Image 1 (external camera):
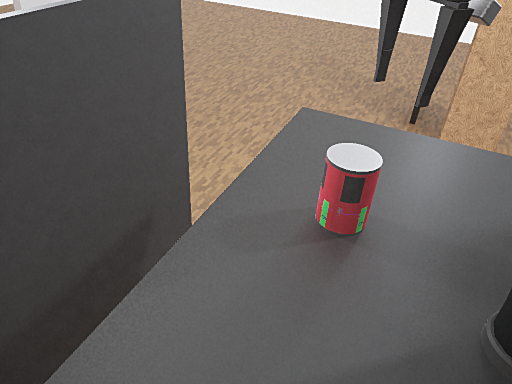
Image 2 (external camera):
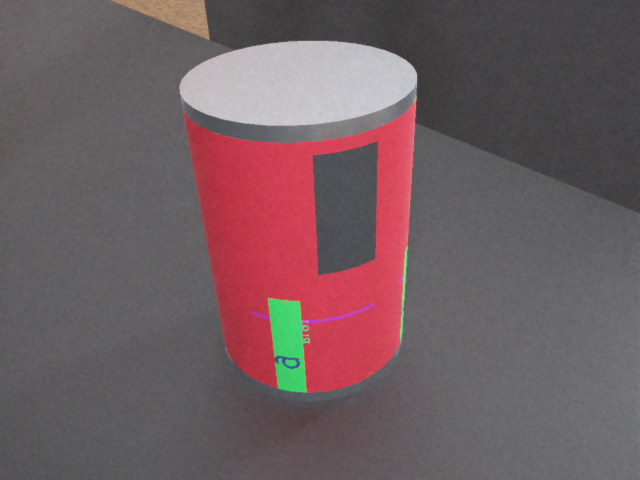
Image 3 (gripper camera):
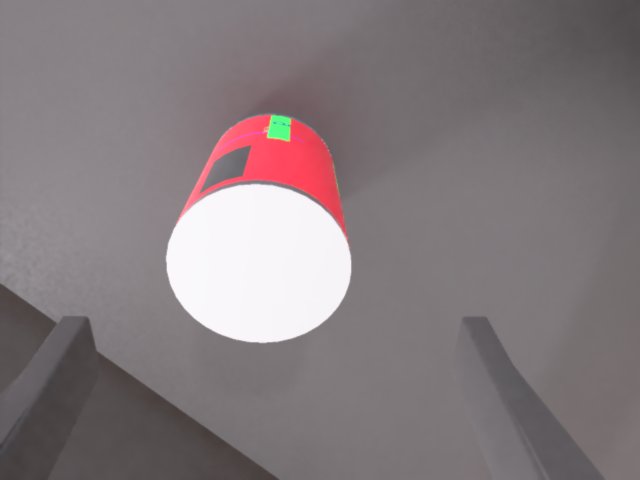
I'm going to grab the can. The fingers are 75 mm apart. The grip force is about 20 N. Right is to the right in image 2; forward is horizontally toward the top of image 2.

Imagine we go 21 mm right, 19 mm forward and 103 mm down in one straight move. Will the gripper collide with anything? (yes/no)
yes
